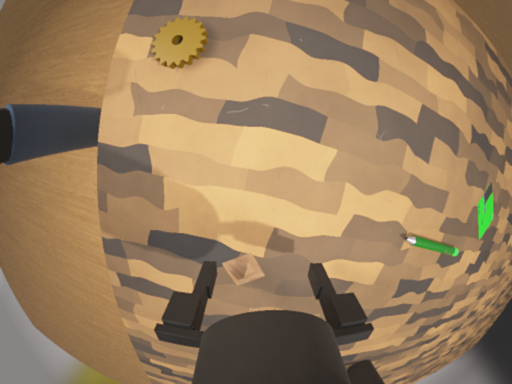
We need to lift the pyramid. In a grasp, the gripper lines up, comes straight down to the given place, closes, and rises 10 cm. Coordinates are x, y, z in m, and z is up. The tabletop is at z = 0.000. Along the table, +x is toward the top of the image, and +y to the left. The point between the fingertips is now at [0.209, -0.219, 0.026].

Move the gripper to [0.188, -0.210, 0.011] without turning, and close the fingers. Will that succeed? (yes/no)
no
